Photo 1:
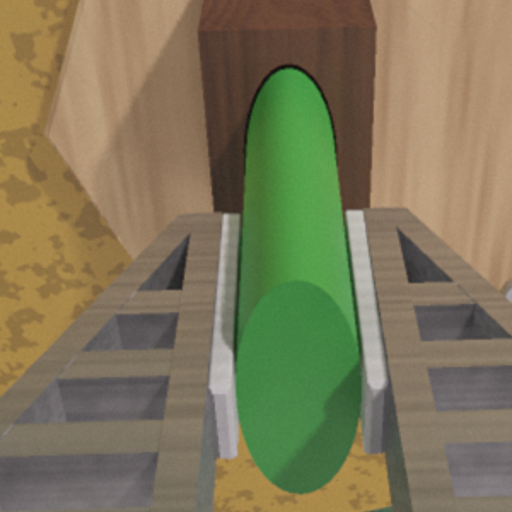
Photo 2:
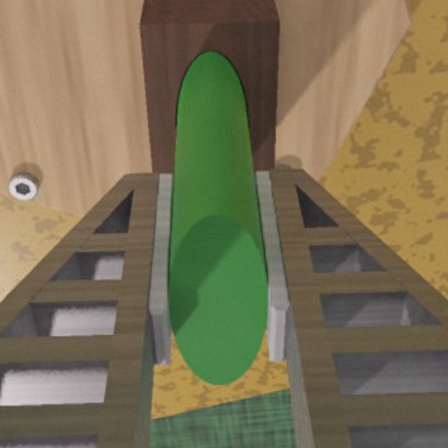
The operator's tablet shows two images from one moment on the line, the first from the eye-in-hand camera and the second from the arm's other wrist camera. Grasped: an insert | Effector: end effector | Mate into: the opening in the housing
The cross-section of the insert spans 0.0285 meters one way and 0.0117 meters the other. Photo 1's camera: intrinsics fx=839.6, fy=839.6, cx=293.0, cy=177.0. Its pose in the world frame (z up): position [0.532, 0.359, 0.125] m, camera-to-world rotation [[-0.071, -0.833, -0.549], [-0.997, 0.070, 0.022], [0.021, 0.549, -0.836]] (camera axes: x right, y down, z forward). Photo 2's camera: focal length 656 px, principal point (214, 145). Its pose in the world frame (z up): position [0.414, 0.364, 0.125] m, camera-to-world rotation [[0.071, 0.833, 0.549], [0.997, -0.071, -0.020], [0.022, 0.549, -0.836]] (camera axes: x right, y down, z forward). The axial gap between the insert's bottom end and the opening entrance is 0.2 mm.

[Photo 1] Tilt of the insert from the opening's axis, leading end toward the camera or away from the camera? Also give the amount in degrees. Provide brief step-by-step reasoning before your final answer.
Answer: If it were straight, the insert would be seen about 33° from end-on
It's seen about 33° from end-on
Its rear end leans 33 - 33 = 0°
So: 0°
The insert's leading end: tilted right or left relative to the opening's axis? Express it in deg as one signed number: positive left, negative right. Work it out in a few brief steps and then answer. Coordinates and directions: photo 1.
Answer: Leading end at (290, 166)
30 mm back along its center line: (296, 323)
If it were straight, that would be at (296, 323)
The difference has a component of 0.2 px right
At about 9.77 px/mm, that's 0.2 / 9.77 = 0.0 mm
Its rear end leans asin(0.0 / 30) = 0° that way
So: 0
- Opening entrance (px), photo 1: (290, 164)
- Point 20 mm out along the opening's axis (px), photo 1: (293, 259)
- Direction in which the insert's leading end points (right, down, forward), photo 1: [-0.02, -0.55, 0.84]
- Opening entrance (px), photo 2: (212, 129)
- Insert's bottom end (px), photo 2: (212, 128)
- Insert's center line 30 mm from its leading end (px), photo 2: (216, 250)
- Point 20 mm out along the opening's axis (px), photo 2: (215, 203)
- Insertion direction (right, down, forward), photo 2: [-0.02, -0.55, 0.84]
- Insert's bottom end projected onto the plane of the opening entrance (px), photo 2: (212, 128)
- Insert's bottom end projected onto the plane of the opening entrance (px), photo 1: (290, 165)
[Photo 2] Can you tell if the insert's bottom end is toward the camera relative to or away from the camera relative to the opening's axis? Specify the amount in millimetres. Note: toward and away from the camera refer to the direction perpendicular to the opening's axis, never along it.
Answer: Toward, 0.2 mm
